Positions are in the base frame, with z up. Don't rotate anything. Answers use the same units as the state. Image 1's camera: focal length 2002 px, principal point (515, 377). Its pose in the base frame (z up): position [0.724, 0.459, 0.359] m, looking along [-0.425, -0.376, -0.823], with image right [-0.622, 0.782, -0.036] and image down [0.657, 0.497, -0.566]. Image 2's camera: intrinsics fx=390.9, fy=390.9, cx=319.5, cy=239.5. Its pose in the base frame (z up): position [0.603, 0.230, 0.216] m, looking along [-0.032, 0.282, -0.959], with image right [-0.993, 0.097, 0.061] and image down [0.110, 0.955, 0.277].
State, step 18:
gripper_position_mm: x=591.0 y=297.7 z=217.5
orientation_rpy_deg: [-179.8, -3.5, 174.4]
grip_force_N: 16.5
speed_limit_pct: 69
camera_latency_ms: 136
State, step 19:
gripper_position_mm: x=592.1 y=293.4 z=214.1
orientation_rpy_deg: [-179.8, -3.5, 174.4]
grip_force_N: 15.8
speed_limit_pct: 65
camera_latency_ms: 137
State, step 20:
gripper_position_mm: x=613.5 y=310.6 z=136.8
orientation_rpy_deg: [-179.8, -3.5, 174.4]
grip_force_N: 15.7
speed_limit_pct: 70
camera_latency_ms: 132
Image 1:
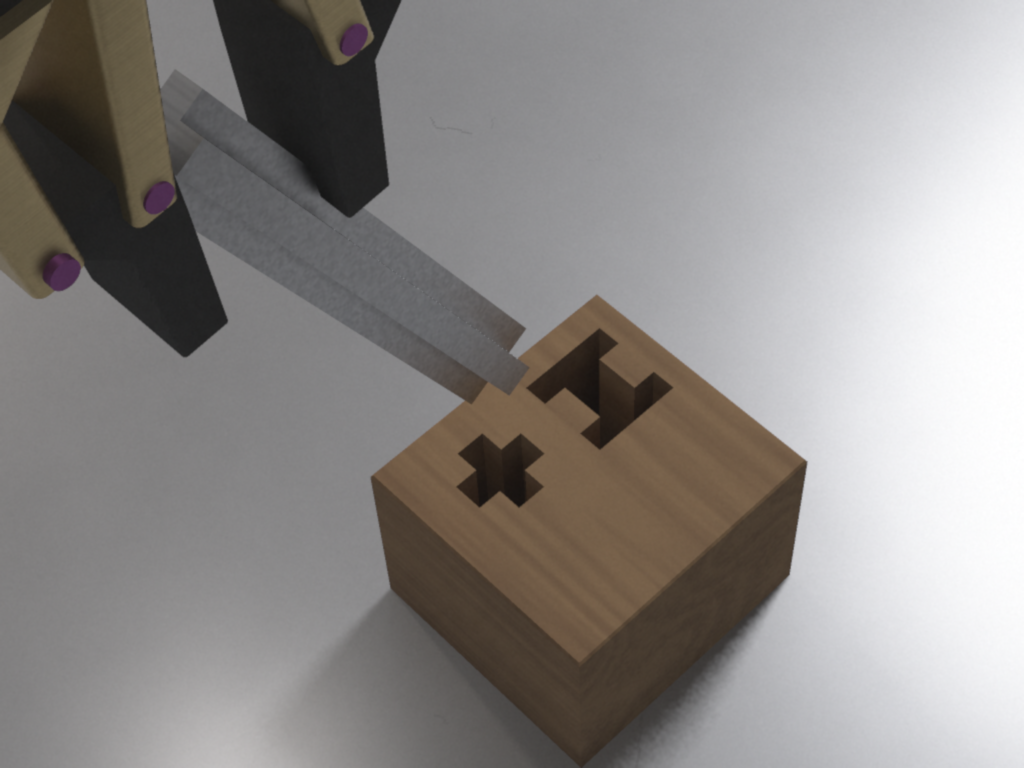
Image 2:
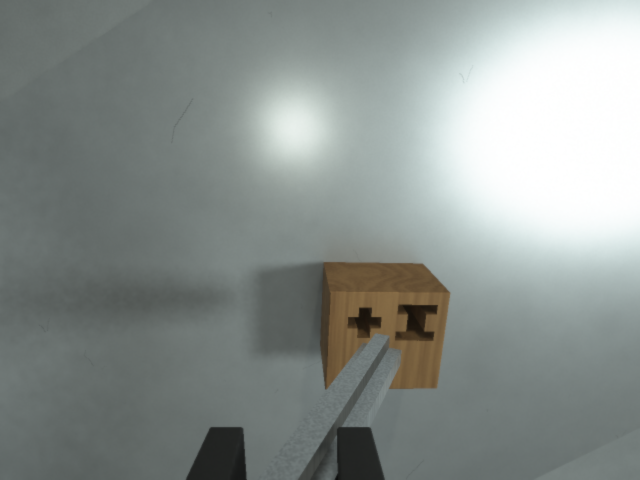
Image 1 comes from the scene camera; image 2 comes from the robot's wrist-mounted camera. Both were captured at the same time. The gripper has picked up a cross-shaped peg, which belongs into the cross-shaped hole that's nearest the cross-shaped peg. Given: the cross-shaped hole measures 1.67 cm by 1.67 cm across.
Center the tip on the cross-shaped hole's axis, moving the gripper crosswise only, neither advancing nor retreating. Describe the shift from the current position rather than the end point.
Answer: x=1.9 y=2.7 z=0.0
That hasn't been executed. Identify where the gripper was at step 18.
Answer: x=591.0 y=297.7 z=217.5
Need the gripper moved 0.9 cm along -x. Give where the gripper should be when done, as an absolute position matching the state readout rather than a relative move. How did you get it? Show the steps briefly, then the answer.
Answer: Now at x=613.5 y=310.6 z=136.8
Move by x=-9.0 y=0.0 z=0.0
x: 613.5 - 9.0 = 604.5
y: 310.6 + 0.0 = 310.6
z: 136.8 + 0.0 = 136.8
=> x=604.5 y=310.6 z=136.8
